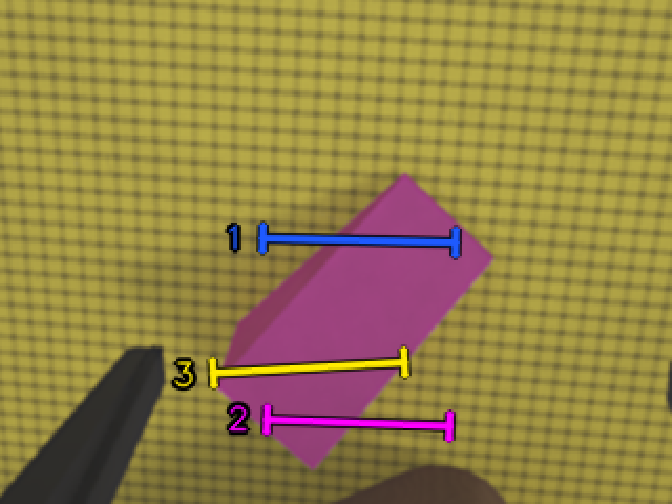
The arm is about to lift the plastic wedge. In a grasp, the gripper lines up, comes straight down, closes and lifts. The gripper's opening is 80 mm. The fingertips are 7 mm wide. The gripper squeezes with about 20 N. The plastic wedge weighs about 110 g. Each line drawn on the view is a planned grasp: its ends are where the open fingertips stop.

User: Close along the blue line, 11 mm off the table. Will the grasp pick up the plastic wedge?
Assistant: No.
